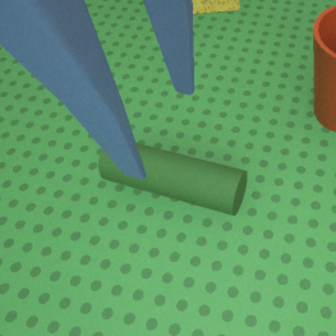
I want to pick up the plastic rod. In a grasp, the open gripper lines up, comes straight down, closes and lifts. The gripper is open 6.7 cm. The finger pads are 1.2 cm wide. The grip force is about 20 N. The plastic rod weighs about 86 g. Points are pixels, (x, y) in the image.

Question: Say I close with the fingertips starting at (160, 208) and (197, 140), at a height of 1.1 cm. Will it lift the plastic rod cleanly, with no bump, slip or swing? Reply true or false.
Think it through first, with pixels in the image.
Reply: Way in: clear.
The fingers overlap it by 2.3 cm from their tips.
Width at the pads: 3.3 cm
Once gripped, the pads press on it head-on.
Weight: about 86 g
Center of mass: (173, 175), 0.1 cm horizontally from the middle of where it's gripped
The pads can hold that.
Answer: true
